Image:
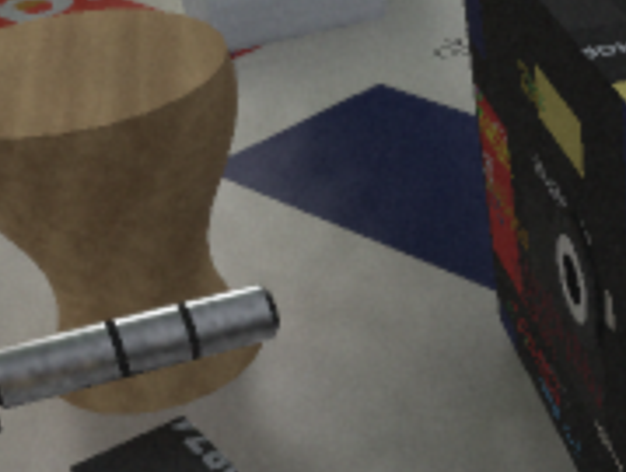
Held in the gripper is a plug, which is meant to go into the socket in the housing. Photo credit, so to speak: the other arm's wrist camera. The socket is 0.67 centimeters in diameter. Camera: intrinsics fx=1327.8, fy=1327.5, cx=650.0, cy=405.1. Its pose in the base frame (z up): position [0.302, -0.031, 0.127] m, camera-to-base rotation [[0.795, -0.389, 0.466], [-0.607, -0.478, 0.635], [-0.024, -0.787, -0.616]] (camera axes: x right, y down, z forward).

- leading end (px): [273, 309]
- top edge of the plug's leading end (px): [267, 290]
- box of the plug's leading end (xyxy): [266, 290, 279, 328]
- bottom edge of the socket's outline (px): [578, 306]
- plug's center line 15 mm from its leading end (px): [136, 344]
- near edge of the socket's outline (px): [578, 278]
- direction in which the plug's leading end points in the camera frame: [0.87, -0.28, 0.41]
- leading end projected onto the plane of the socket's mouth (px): [568, 246]
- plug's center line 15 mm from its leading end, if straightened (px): [134, 339]
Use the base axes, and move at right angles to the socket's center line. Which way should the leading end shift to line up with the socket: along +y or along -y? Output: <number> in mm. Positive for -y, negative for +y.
+0.4
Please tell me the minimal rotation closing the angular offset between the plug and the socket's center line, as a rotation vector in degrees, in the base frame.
[-1, -3, -9]
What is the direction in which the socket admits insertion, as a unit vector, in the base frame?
[0.96, -0.29, 0.00]
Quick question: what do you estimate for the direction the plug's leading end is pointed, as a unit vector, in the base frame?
[0.99, -0.13, -0.06]
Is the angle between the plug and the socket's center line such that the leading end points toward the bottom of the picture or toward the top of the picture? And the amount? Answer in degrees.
2.3° up
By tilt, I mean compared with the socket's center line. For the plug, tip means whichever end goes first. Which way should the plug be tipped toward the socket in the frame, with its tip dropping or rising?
dropping
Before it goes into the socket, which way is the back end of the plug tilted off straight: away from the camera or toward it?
The back end is tilted 9.5° toward the camera.
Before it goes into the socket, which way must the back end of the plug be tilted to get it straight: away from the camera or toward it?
The back end must be tilted 9.5° away from the camera.
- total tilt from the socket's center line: 9.8°
